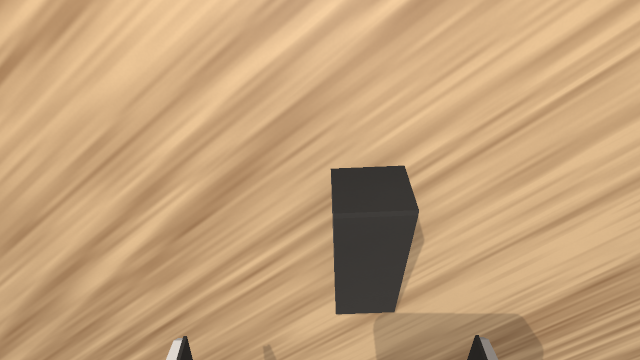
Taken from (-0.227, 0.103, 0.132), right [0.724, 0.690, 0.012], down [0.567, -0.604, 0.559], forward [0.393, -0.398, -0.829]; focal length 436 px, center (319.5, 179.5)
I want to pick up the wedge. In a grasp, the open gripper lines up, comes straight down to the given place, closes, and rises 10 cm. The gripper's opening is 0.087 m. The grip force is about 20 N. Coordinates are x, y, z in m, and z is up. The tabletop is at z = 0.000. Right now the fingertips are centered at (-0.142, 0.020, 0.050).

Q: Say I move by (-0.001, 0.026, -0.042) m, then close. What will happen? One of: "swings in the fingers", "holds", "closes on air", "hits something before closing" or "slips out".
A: holds

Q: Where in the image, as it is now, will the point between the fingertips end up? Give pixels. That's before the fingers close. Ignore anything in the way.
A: (374, 214)

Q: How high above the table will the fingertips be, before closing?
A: 0.007 m
